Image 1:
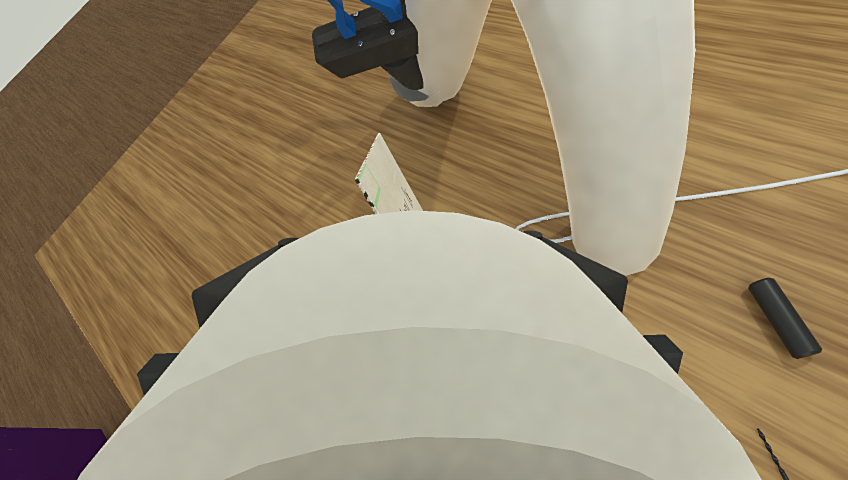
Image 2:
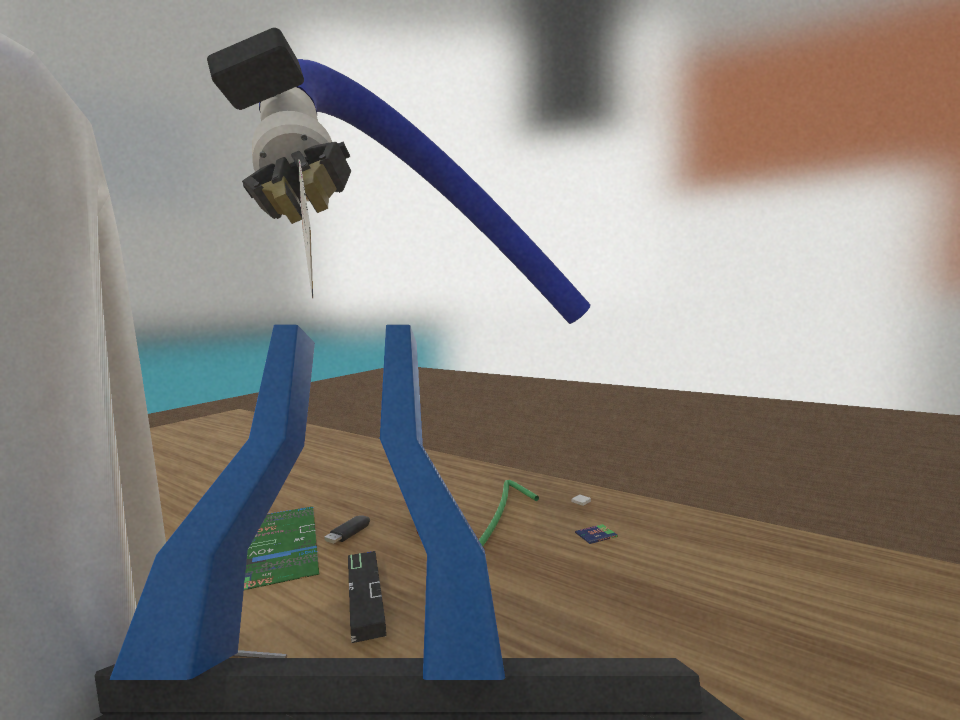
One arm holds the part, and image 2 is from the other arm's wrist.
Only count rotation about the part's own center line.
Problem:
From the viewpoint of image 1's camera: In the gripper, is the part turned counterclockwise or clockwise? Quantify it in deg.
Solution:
counterclockwise, 27°
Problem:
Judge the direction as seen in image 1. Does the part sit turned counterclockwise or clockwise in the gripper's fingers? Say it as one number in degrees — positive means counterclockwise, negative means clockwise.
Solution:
27
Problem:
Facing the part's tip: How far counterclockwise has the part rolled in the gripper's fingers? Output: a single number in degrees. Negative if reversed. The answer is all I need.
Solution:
-27
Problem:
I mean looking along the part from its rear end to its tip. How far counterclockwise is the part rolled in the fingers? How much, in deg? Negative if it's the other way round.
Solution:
27
